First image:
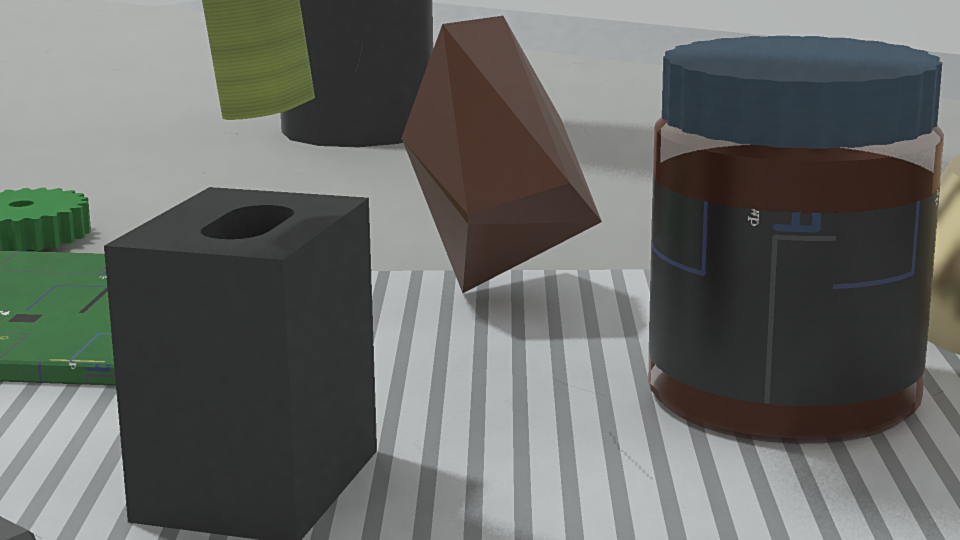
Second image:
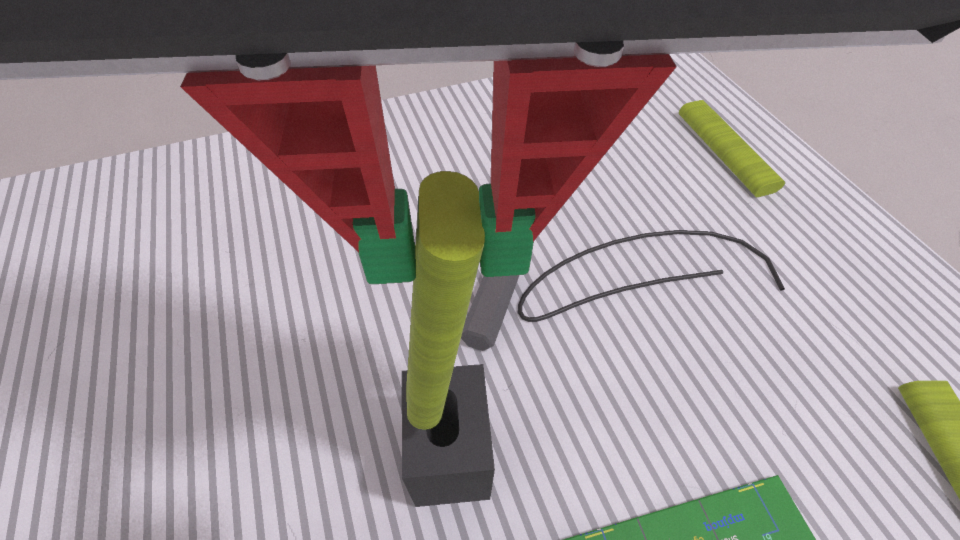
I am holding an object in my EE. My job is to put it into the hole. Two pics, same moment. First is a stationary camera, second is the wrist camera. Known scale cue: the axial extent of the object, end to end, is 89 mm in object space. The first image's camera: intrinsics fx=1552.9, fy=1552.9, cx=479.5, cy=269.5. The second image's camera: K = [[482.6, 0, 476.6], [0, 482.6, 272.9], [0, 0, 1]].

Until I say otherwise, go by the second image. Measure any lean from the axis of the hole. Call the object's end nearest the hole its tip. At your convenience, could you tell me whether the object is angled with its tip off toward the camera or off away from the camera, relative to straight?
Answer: Away

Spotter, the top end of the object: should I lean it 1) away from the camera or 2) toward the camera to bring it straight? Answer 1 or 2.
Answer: 1

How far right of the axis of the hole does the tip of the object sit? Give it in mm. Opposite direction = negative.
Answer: -4.9

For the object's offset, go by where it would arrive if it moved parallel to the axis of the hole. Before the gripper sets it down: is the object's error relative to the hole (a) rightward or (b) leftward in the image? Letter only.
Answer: b

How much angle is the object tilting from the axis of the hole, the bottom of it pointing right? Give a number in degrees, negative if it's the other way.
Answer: -7.3

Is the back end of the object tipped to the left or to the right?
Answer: right
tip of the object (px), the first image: (269, 107)
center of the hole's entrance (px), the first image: (248, 221)
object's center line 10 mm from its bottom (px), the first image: (259, 47)
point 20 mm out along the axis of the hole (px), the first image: (241, 106)
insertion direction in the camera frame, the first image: [0.01, 0.95, 0.30]
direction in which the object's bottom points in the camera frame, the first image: [0.13, 0.96, 0.25]
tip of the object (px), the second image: (424, 396)
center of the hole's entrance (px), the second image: (442, 416)
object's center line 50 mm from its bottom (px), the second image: (435, 321)
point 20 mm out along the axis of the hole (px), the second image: (439, 395)
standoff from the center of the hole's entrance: 20.0 mm
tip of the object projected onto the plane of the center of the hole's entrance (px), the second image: (428, 417)
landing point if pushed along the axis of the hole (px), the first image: (275, 223)
